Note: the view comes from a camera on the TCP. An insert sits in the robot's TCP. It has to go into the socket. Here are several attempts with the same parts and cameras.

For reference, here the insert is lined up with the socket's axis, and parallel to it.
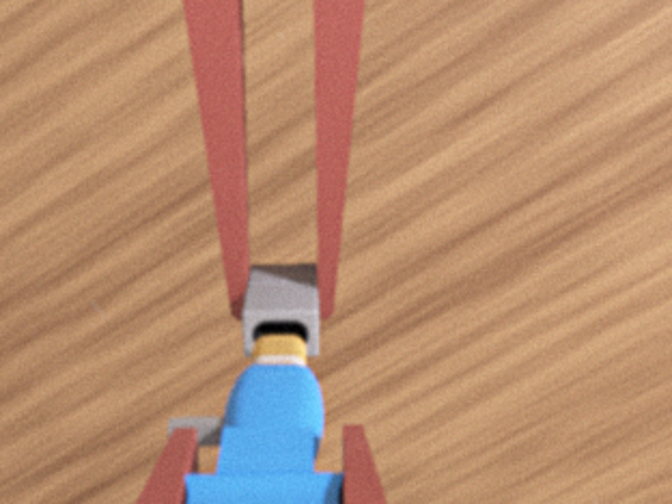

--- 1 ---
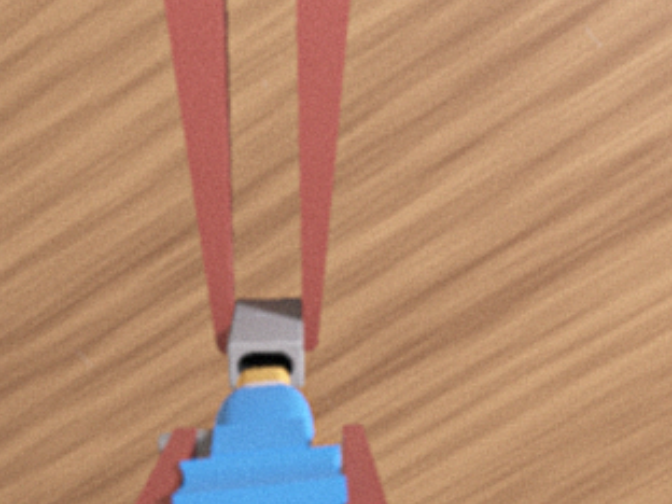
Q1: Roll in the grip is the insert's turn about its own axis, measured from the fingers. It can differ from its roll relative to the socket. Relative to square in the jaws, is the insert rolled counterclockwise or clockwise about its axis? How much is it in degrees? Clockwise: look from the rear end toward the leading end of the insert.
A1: Counterclockwise, 3.9°
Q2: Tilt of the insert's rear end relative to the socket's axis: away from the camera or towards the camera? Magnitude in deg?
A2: Towards, 7.7°
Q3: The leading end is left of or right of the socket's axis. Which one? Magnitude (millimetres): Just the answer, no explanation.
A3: 0 mm
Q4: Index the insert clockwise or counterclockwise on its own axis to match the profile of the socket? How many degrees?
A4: Clockwise, 3.6°
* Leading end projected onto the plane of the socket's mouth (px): x=264, y=366

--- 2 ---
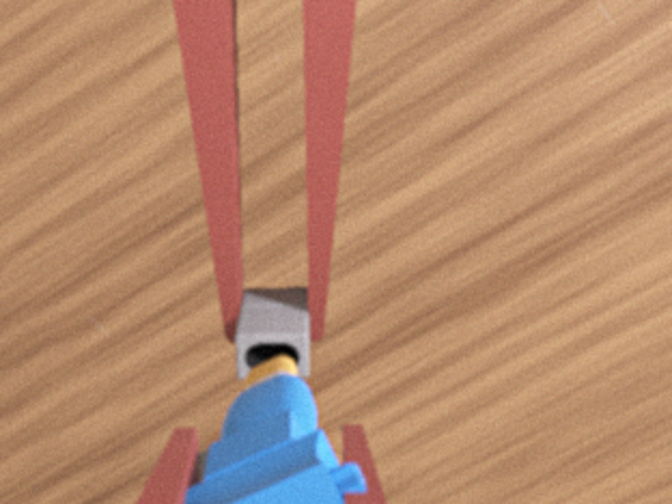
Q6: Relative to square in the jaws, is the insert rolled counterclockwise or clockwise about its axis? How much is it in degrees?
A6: Counterclockwise, 24.1°
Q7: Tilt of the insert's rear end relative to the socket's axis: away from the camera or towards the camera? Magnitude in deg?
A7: Towards, 8.2°
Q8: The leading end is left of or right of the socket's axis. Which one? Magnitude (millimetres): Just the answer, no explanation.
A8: 0 mm
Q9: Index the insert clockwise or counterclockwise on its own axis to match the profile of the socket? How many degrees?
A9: Clockwise, 24.0°
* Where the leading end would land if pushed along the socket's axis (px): x=273, y=345

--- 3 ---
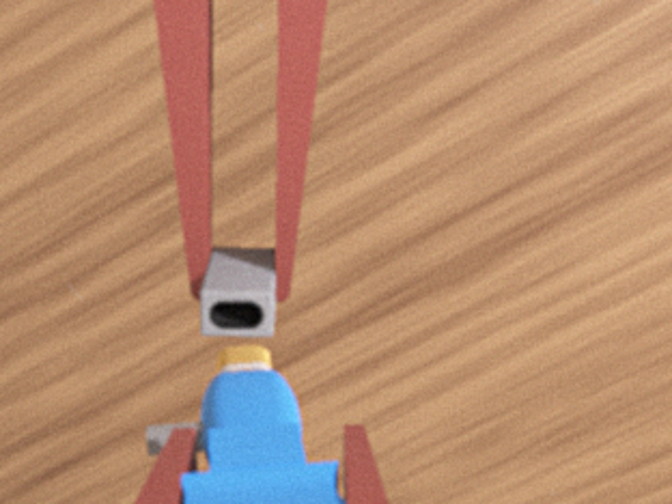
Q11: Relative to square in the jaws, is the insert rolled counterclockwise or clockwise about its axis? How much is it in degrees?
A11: Counterclockwise, 0.2°
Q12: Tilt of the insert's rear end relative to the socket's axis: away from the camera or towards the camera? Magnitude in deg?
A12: Towards, 4.6°
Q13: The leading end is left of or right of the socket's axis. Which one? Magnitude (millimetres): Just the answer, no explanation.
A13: Right, 2 mm
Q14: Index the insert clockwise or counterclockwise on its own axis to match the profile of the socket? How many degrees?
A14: Clockwise, 2.1°
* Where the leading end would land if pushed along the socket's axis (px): x=248, y=323

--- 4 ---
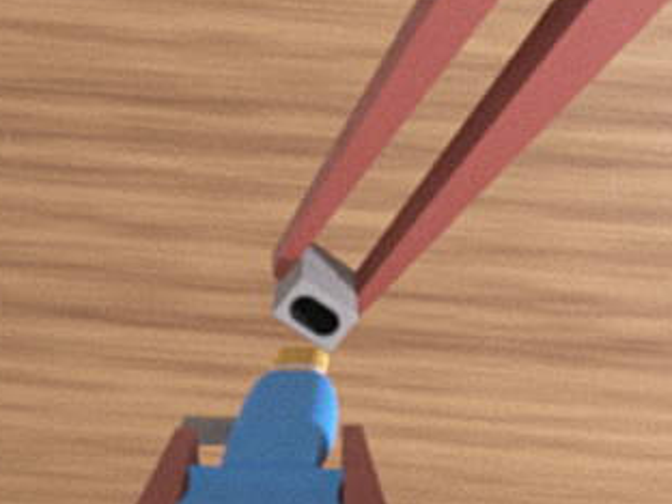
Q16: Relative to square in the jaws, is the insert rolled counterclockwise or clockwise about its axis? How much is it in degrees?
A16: Clockwise, 0.1°
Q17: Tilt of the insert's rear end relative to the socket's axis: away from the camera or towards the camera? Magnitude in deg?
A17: Towards, 3.2°
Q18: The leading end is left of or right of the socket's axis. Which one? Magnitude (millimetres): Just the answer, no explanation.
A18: Left, 2 mm
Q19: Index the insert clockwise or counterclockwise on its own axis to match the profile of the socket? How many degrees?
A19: Clockwise, 37.3°
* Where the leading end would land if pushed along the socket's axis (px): x=302, y=330

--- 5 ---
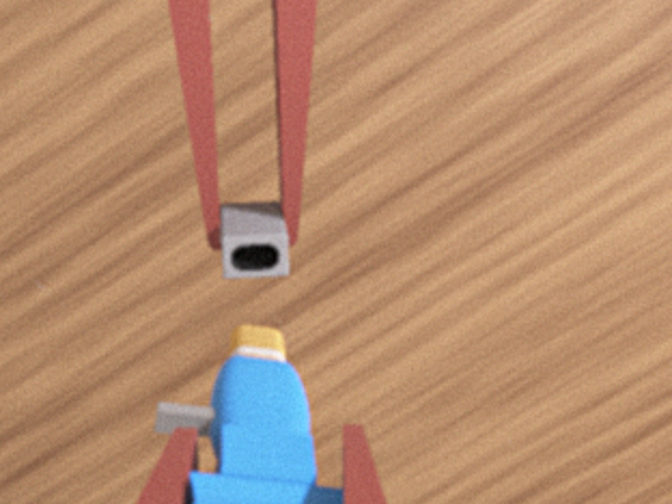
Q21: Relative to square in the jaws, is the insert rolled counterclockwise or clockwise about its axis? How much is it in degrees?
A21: Clockwise, 11.8°
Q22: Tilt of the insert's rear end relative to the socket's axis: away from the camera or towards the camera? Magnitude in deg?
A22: Away, 3.7°
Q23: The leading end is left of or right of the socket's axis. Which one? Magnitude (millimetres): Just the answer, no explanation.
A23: Left, 2 mm
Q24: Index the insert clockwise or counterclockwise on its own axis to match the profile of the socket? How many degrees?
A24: Counterclockwise, 11.4°
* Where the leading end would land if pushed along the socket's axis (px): x=247, y=261

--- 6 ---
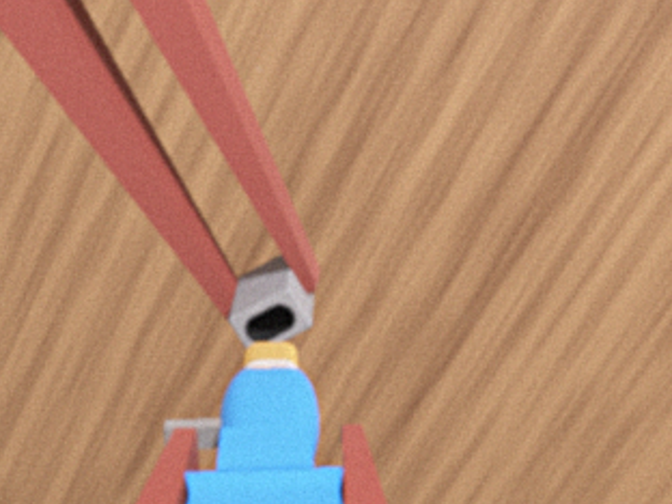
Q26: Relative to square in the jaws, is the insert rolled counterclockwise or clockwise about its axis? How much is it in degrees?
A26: 0.0°
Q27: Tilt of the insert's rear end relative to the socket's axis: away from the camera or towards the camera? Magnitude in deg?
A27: Towards, 0.8°
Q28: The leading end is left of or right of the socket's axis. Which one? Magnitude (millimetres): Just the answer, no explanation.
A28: Right, 1 mm
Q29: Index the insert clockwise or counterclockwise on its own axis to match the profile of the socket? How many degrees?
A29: Counterclockwise, 28.9°
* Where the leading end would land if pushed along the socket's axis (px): x=276, y=316

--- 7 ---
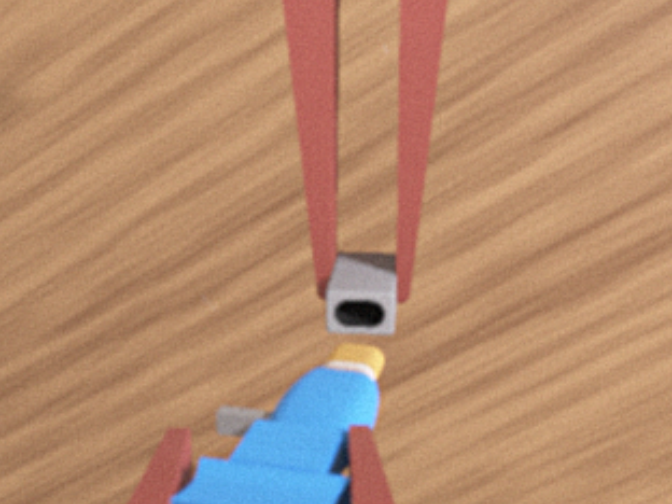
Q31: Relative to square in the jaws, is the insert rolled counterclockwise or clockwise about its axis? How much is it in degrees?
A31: Clockwise, 0.3°
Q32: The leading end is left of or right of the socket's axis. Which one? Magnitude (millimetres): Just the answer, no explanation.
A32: Right, 1 mm
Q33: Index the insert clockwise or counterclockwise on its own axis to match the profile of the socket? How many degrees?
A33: 0.0°
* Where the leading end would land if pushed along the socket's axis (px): x=369, y=297
